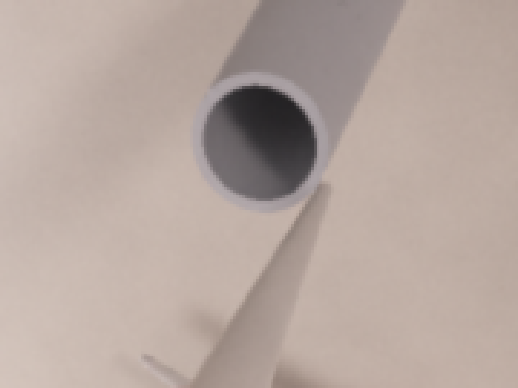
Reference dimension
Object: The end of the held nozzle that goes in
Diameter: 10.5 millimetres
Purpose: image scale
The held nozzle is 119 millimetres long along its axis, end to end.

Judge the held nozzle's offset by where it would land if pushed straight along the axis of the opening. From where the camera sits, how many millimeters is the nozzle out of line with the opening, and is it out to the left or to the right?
10 mm, to the right
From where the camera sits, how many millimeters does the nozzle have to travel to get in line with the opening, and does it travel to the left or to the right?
10 mm, to the left
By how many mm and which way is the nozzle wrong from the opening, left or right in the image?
10 mm right
